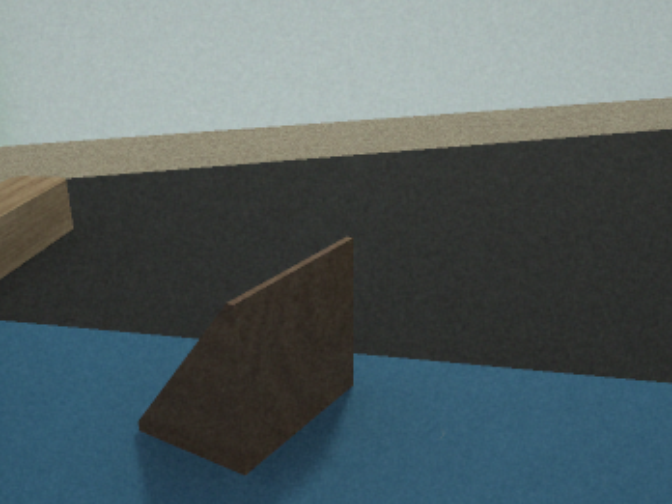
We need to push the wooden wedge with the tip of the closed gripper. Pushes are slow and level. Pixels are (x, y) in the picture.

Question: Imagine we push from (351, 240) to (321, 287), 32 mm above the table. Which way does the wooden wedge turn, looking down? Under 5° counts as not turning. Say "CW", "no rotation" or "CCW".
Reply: CW
